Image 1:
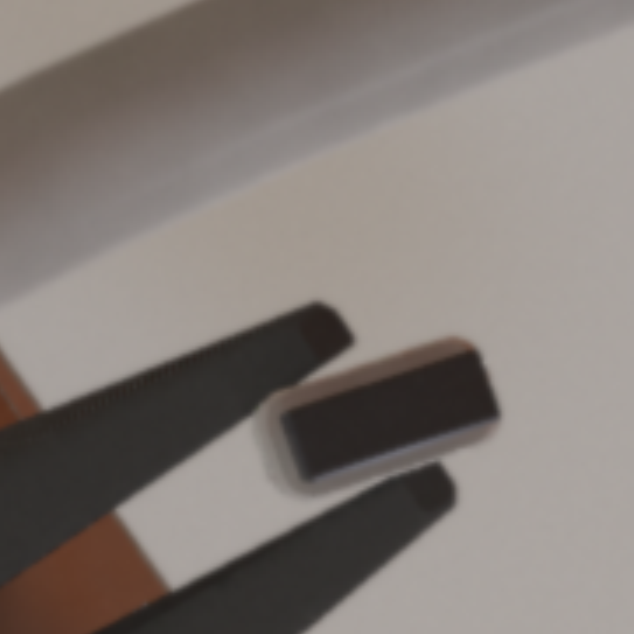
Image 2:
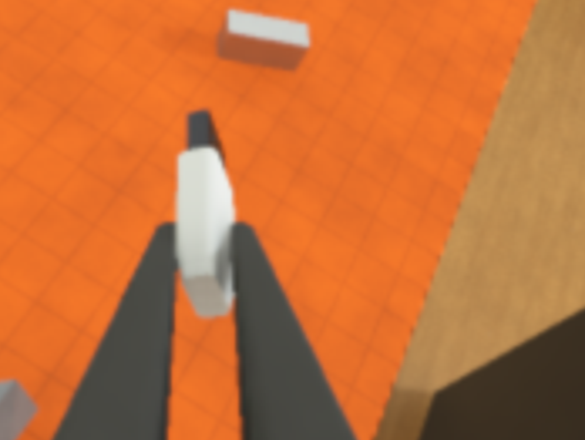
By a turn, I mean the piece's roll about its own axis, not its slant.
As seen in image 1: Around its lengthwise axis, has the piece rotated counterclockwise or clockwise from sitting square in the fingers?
clockwise
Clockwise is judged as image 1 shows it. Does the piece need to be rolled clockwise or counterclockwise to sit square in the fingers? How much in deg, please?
counterclockwise, 16°
